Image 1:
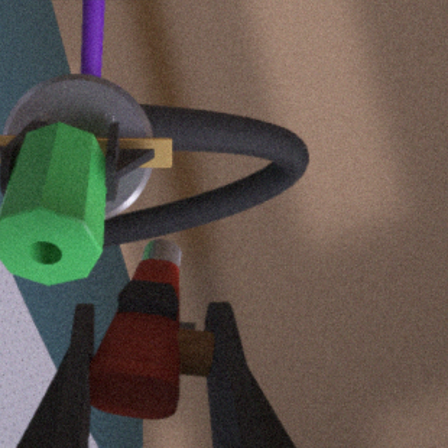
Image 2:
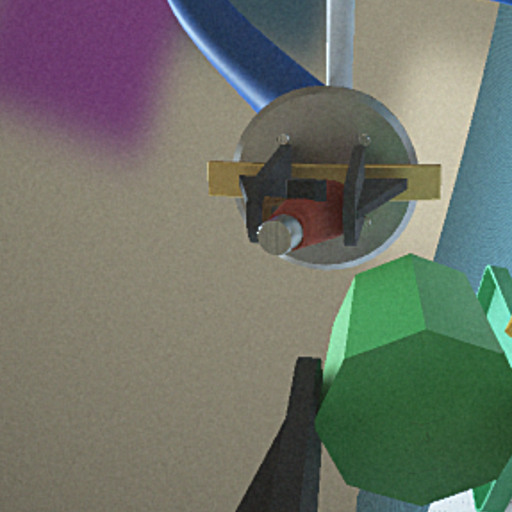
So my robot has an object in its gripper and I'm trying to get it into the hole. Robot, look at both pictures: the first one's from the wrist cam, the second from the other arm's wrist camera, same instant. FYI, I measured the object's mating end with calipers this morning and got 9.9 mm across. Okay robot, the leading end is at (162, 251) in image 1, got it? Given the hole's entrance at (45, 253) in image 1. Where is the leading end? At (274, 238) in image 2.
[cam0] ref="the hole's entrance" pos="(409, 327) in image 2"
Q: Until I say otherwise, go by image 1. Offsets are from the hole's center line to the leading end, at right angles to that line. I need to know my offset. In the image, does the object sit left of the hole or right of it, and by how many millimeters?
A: Right of it, 33.2 mm
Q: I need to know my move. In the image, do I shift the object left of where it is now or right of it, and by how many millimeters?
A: Left of it, 33.2 mm
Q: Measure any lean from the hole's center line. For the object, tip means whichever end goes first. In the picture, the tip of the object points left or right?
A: right
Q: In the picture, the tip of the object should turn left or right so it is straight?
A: left
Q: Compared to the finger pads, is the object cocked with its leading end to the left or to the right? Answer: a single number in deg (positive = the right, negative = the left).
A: 11
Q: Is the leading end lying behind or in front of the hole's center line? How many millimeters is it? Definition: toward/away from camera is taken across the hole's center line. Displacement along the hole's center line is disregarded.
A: 20.3 mm in front
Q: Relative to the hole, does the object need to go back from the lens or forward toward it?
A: Back from the lens, 20.3 mm.
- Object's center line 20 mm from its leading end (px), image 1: (150, 308)
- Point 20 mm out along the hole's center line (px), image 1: (36, 301)
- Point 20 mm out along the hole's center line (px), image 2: (405, 301)
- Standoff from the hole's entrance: 16.1 mm
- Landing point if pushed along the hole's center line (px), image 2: (263, 253)
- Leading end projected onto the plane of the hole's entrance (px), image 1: (159, 212)
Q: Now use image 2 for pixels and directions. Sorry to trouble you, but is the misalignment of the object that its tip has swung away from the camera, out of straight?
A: Yes
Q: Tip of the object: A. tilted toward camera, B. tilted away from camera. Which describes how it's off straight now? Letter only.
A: B
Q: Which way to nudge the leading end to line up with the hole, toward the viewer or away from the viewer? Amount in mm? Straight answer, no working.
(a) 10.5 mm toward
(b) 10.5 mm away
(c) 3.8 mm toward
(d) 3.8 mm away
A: b
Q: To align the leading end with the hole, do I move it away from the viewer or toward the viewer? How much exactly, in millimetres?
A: 10.5 mm away
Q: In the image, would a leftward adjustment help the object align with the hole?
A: No
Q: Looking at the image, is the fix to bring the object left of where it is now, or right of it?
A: The fix is to bring it right.
